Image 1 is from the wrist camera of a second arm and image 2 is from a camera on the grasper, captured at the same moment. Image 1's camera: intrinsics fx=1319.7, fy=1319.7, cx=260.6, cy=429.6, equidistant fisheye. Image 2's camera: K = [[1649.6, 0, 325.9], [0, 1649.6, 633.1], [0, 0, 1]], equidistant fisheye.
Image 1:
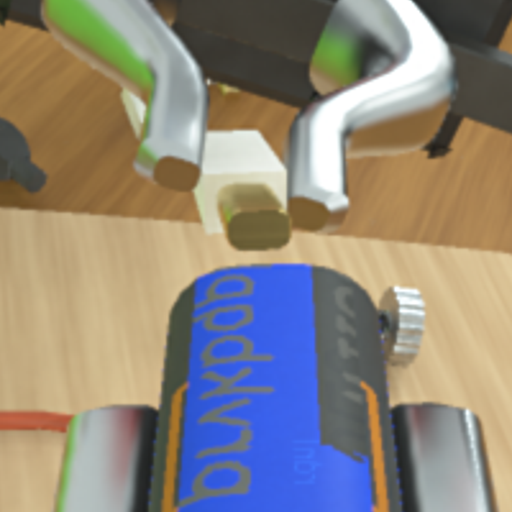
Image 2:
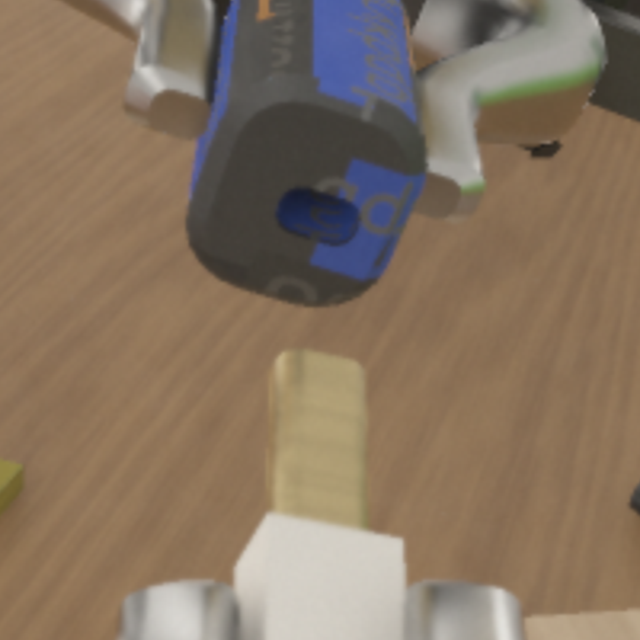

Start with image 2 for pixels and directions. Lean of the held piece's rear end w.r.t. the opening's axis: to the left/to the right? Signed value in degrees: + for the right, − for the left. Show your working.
Tip at [318, 371]
20 mm back along its center line: [318, 606]
If it were straight, that would be at [318, 542]
The difference has a component of 0.0 px to the right
At about 15.27 px/mm, that's 0.0 / 15.27 = 0.0 mm
Its rear end leans asin(0.0 / 20) = 0° that way
Final answer: 0
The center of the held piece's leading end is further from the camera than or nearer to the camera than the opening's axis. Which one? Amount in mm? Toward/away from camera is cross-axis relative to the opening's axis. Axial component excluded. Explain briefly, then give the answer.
Image 2: tip at [318, 371], opening at [318, 216]
Image 1: tip at [259, 230], opening at [257, 365]
Let g be the gap along the axis, d the offset away from image 2's camera, and s the offset to the right in image 2
s ≈ 0.0 mm
In image 2 it looks 11.4 mm out along the axis: 0.46 g + 0.89 d = 11.4
In image 1 it looks 14.2 mm out along the axis: 0.58 g - 0.77 d + 0.26 s = 14.2
Solving: g = 24.6 mm, d = 0.1 mm
Final answer: 0.1 mm further
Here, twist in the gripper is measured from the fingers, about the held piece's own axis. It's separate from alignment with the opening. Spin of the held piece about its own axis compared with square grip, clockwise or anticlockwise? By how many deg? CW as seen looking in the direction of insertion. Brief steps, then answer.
Across its tip, its midline runs from [272, 361] to [362, 381]
Square in the fingers, that would run from [270, 371] to [366, 371]
So it's rolled about 20° clockwise
Final answer: 20° clockwise
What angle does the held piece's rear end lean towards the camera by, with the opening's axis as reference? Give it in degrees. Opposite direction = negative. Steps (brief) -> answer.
Tip at [318, 371]
20 mm back along its center line: [318, 606]
If it were straight, that would be at [318, 542]
The difference has a component of 74.1 px further from the camera
At about 11.67 px/mm, that's 74.1 / 11.67 = 6.3 mm
Its rear end leans asin(6.3 / 20) = 18° that way, so its tip points nearer to the camera
Final answer: -18
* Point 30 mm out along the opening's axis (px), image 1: [259, 204]
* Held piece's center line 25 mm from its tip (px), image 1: [239, 188]
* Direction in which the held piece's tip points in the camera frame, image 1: [0.10, 0.36, -0.93]
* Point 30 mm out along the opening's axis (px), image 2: [318, 413]
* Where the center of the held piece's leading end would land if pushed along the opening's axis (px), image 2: [317, 217]
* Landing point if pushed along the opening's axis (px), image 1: [258, 365]
